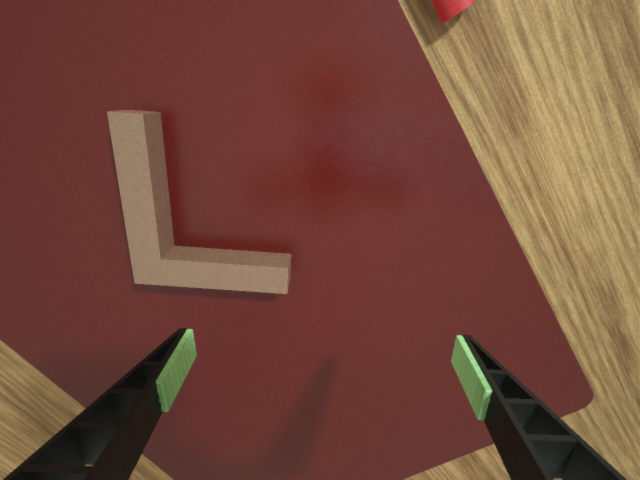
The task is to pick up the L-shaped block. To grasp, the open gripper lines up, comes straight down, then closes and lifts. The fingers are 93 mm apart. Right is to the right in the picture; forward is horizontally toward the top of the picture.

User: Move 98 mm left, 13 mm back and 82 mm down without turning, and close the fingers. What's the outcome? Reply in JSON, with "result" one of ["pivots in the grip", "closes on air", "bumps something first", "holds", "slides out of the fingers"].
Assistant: {"result": "bumps something first"}
